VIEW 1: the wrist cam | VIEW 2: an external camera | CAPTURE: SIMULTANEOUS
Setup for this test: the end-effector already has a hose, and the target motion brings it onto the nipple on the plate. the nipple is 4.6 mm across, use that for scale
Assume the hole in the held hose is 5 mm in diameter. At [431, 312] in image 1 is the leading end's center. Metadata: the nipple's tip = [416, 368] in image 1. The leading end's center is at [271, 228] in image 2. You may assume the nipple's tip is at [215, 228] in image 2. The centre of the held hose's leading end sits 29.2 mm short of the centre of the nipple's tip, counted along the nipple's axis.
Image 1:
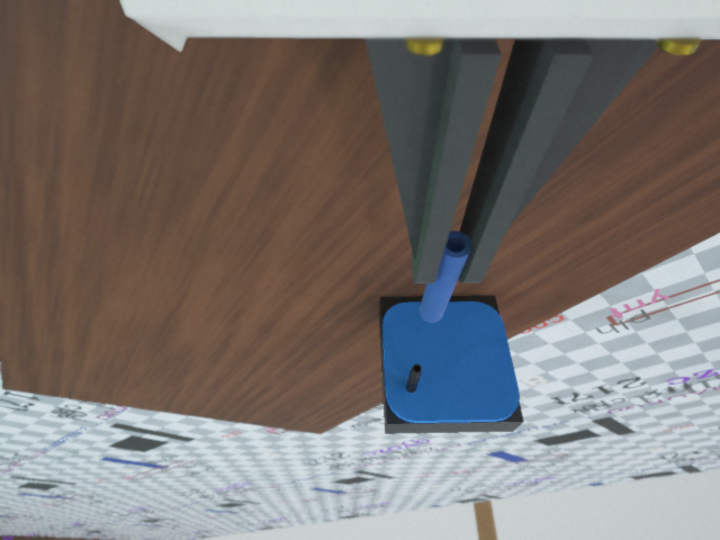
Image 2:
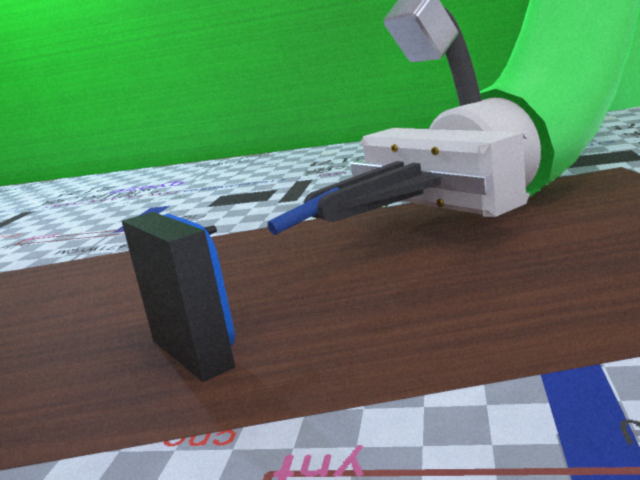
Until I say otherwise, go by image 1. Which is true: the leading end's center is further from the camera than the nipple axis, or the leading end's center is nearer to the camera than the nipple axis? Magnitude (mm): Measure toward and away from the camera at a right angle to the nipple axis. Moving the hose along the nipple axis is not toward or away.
8.5 mm further

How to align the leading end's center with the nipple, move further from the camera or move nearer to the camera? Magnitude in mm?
8.5 mm nearer

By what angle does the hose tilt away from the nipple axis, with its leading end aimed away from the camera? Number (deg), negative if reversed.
7

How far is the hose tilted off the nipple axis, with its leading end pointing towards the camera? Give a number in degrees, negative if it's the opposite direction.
-7
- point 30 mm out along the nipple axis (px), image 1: [427, 332]
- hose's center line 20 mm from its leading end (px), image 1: [440, 286]
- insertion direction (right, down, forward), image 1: [-0.01, 0.57, 0.82]
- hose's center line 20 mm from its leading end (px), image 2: [302, 212]
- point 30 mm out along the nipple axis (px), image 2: [267, 211]
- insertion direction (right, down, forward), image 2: [-0.80, 0.30, -0.52]
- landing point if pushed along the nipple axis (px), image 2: [220, 245]
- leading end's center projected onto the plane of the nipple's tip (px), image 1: [420, 348]
